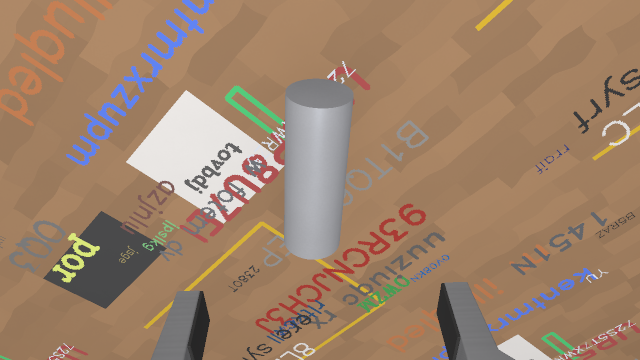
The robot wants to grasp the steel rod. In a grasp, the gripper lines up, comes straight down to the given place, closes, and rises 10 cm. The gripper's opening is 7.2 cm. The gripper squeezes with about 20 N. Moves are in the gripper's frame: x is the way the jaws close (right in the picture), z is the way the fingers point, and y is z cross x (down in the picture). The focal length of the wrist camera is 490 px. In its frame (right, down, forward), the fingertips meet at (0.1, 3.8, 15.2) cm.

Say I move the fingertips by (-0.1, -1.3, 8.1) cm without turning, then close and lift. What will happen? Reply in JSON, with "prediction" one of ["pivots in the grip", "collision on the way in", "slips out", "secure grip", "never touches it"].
{"prediction": "secure grip"}

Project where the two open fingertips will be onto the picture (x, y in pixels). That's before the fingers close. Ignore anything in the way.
(230, 137) and (397, 132)

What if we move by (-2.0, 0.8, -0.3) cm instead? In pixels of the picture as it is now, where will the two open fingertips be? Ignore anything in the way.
(146, 332) and (374, 324)

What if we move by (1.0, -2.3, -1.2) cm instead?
(222, 282) and (494, 273)
